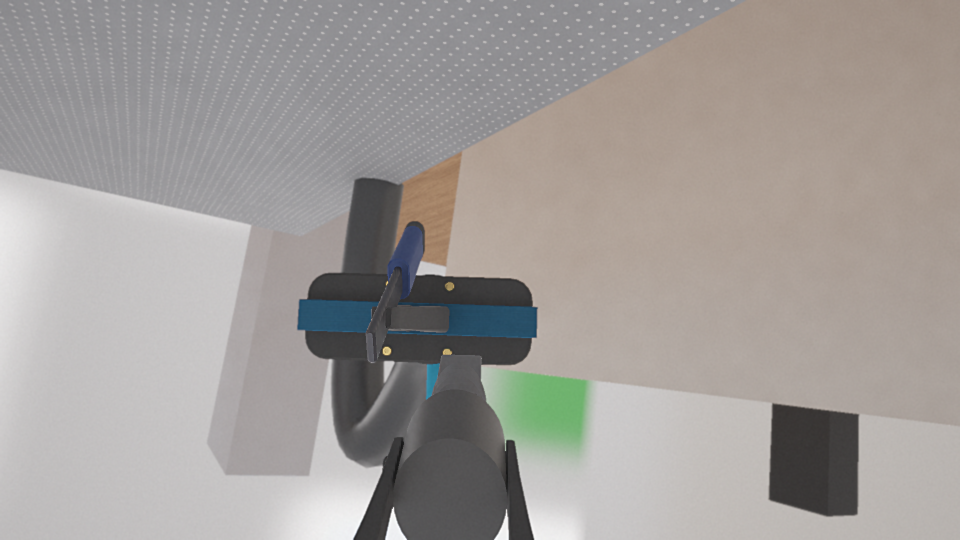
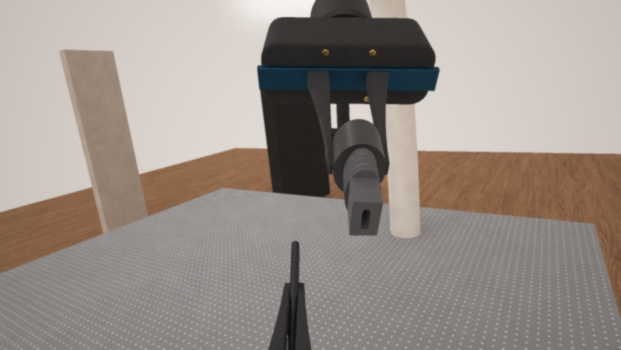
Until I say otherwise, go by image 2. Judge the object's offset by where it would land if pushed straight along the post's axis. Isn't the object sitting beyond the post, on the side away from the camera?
No

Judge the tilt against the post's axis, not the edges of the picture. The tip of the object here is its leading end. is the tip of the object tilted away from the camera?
no

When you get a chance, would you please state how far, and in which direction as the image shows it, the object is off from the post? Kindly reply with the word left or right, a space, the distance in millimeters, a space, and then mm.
right 32.6 mm
